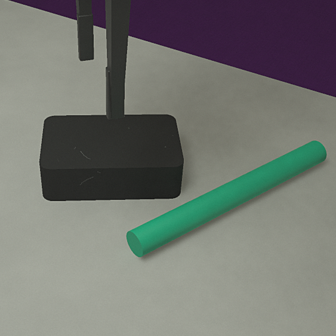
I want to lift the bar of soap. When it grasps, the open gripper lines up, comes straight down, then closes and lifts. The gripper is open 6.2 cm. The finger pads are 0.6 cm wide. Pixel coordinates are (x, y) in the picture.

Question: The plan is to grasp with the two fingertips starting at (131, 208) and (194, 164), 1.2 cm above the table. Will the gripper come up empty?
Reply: Yes
